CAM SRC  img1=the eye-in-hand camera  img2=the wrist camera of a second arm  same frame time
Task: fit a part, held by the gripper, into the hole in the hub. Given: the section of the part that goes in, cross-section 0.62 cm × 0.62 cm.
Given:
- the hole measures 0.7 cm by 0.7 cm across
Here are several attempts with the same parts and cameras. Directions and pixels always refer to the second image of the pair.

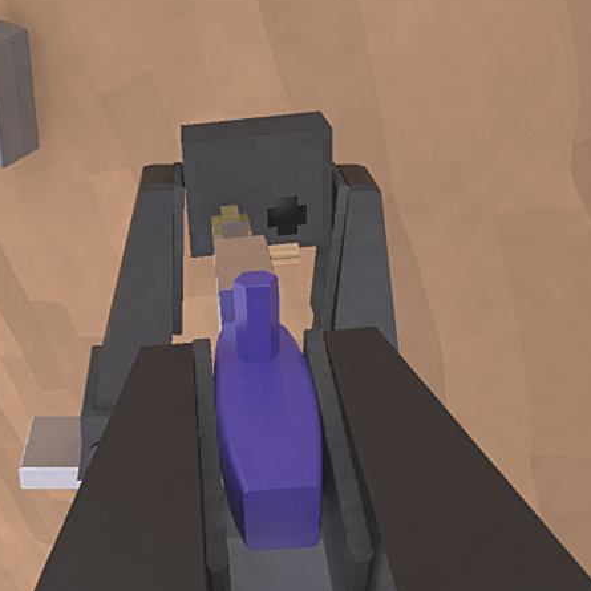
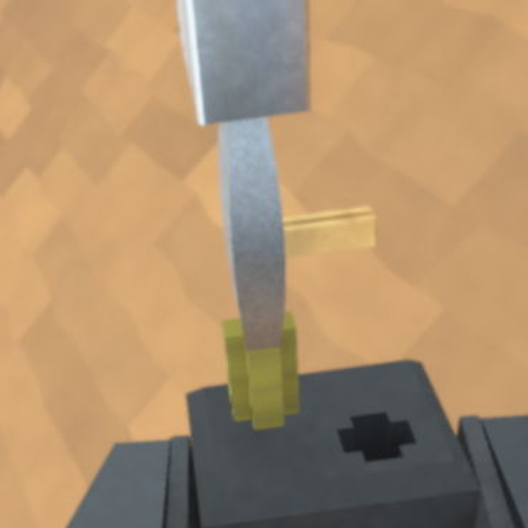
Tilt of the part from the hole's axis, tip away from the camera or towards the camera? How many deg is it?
0 degrees
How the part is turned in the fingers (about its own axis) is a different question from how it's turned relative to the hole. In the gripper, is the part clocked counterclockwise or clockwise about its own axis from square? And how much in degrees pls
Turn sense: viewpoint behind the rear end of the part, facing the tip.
0 degrees
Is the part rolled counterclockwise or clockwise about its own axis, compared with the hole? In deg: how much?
0 degrees

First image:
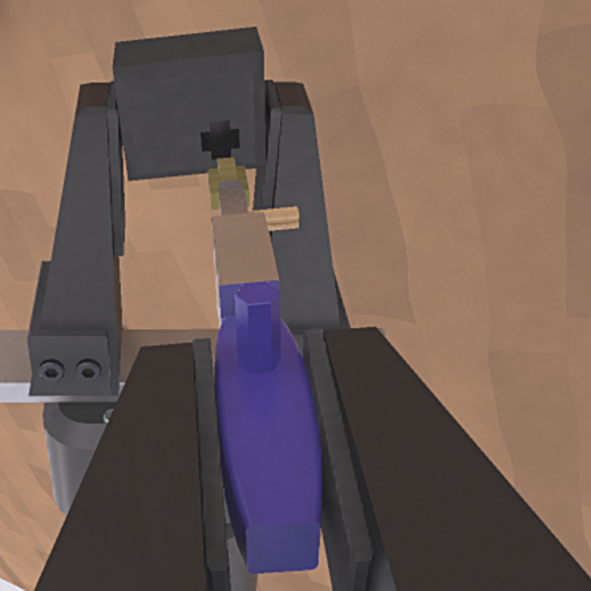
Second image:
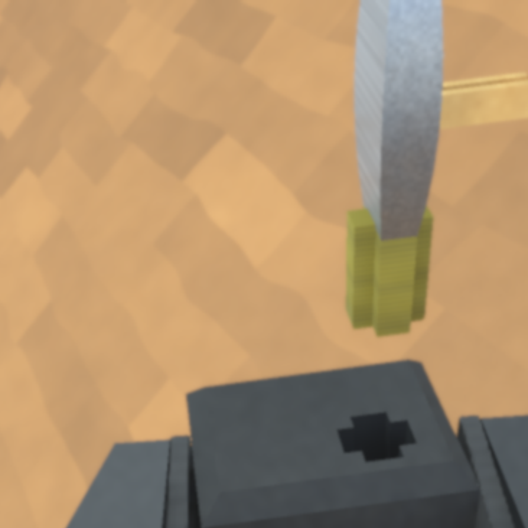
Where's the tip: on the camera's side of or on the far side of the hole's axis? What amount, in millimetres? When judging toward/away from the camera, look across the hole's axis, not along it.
0.3 mm to the camera's side
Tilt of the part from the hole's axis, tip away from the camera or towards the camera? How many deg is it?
0 degrees
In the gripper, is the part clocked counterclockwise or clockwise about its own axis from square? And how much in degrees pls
0 degrees
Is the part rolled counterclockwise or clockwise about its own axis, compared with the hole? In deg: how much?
0 degrees

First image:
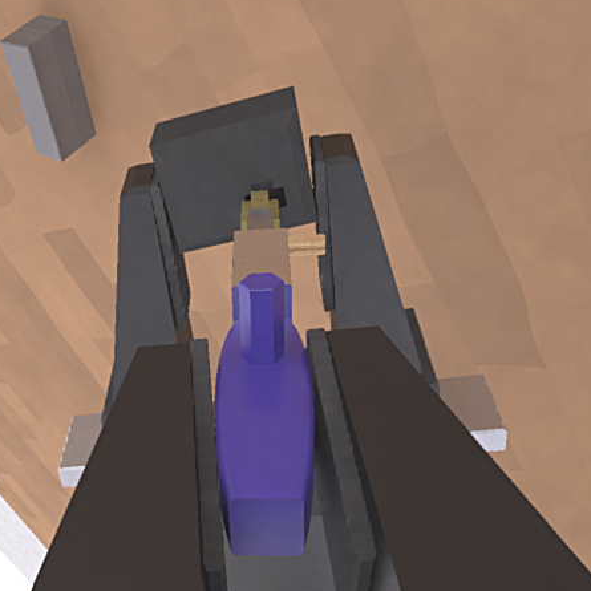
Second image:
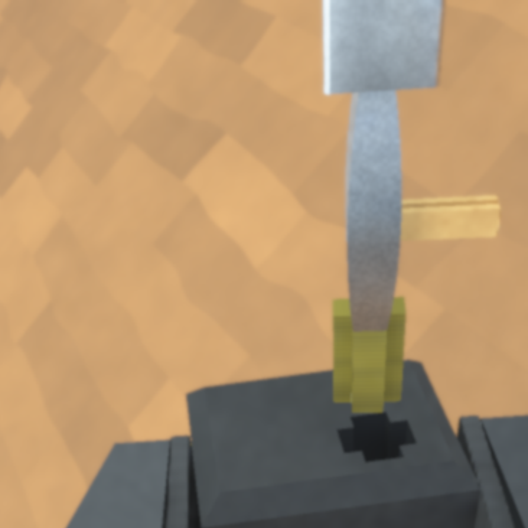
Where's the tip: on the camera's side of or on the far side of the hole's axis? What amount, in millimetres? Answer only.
0.6 mm to the far side
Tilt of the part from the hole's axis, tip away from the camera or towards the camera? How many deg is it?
1 degree towards
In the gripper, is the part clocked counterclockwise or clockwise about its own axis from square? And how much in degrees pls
0 degrees
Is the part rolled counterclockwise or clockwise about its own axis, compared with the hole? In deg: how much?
11 degrees clockwise

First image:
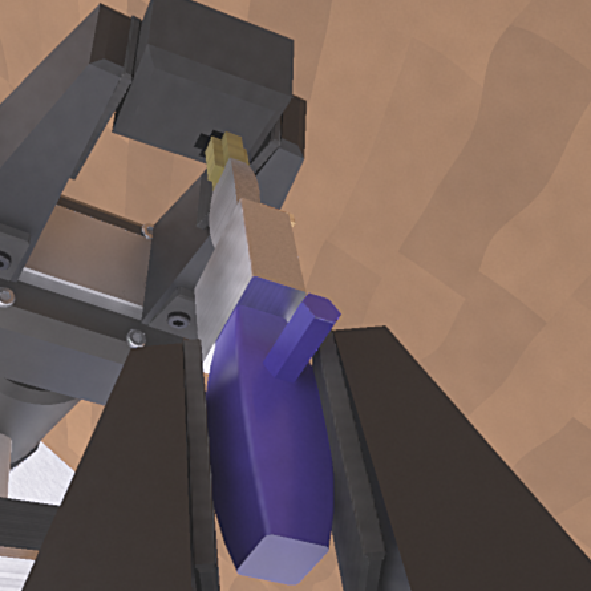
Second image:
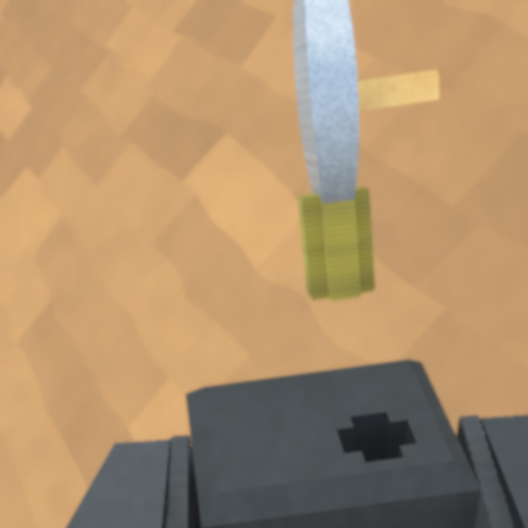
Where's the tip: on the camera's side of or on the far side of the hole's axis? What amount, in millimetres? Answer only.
9.2 mm to the far side
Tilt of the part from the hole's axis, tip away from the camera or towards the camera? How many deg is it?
19 degrees towards
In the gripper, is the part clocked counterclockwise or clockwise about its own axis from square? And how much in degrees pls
27 degrees clockwise
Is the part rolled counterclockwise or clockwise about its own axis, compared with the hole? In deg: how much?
1 degree clockwise

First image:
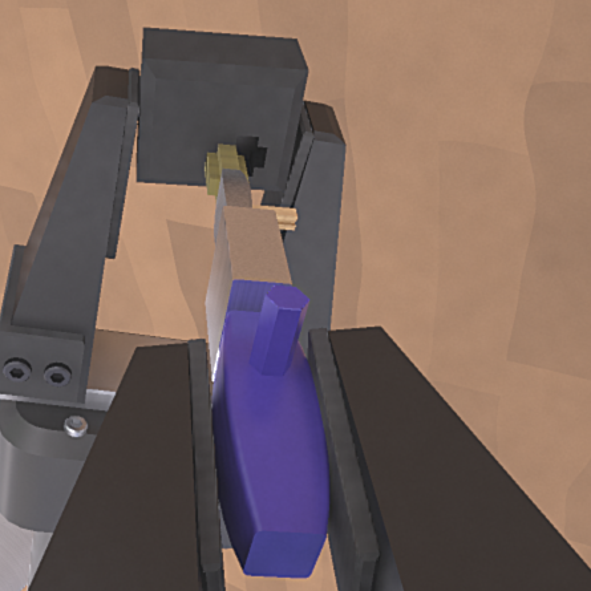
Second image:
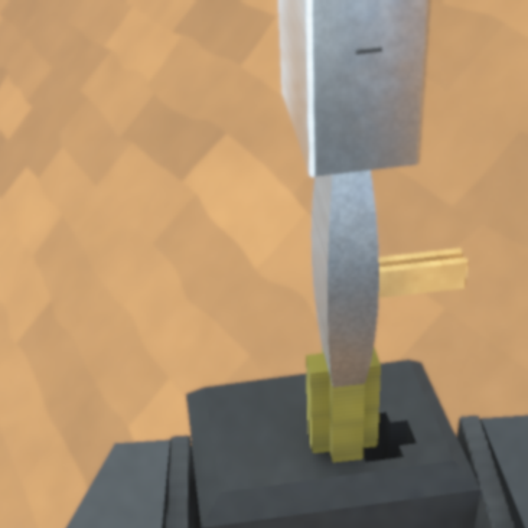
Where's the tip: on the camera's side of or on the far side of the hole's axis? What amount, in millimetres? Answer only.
1.6 mm to the camera's side
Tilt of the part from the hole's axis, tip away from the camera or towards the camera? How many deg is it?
0 degrees
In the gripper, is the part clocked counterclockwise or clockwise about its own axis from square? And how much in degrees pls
12 degrees clockwise
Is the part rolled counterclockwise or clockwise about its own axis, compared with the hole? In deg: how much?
2 degrees clockwise
